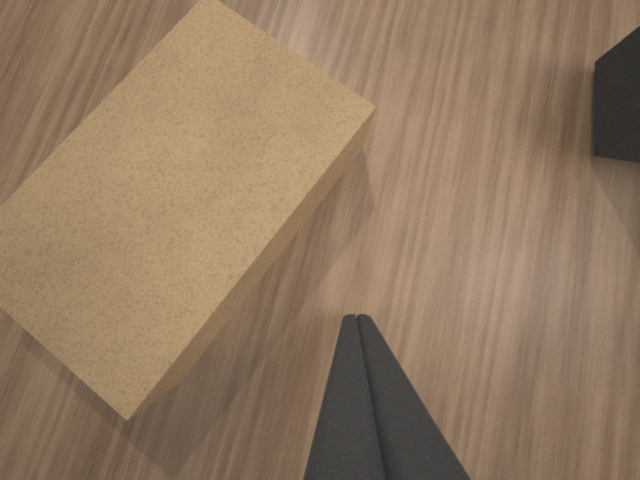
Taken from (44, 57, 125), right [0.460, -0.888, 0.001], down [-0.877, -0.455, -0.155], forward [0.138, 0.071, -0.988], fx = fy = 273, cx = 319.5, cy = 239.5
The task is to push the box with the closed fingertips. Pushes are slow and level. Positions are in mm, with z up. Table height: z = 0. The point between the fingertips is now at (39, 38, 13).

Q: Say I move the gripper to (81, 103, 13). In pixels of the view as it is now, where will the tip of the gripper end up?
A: (265, 158)

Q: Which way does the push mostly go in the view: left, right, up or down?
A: up

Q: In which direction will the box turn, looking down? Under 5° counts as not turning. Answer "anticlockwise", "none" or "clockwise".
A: anticlockwise

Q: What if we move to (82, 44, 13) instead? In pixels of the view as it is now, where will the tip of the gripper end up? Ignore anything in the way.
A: (387, 217)

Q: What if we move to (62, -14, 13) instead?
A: (500, 327)

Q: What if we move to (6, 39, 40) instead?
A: (314, 434)

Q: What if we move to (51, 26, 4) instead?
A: (391, 304)

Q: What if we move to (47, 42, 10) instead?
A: (354, 294)
